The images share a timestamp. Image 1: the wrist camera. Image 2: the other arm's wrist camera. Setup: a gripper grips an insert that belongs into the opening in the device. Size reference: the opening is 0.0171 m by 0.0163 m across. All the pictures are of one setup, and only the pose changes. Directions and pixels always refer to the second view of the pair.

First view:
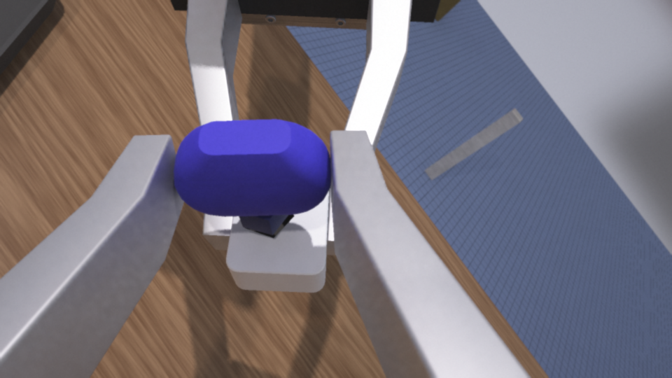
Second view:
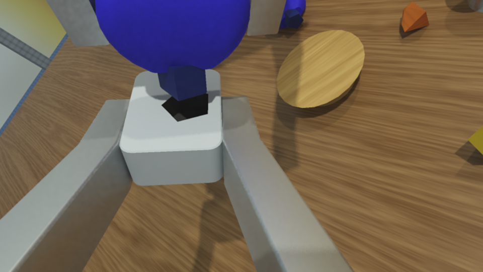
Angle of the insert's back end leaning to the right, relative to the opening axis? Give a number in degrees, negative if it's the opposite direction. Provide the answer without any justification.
0

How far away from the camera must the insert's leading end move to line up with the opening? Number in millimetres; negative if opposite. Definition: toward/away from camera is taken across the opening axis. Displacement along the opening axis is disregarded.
-2.4

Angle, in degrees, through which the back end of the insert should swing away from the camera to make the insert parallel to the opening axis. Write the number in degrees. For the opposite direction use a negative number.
-3

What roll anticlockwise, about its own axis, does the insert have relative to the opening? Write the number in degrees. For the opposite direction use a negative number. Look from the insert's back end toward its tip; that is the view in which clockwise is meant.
5

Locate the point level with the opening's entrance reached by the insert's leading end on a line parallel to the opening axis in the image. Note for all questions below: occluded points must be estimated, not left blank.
[187, 99]

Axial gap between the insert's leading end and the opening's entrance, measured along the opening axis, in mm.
5.8 mm

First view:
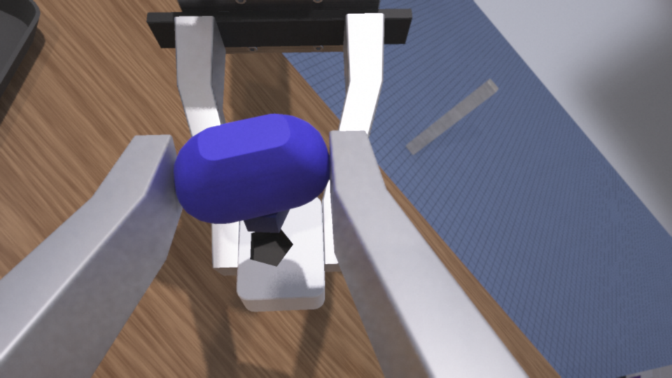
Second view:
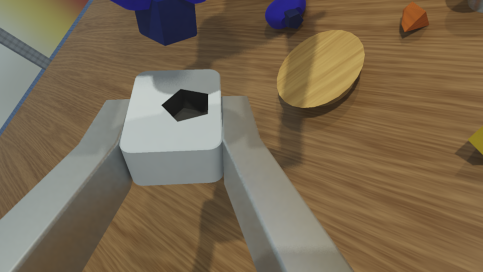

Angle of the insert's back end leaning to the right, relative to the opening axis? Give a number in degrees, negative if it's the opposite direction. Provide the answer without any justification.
0

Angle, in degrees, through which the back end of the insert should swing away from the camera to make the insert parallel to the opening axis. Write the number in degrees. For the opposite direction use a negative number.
0

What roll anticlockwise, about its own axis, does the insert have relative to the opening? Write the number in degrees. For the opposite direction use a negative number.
13

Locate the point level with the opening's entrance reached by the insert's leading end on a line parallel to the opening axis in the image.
[181, 104]

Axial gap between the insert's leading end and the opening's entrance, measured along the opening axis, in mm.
28.1 mm
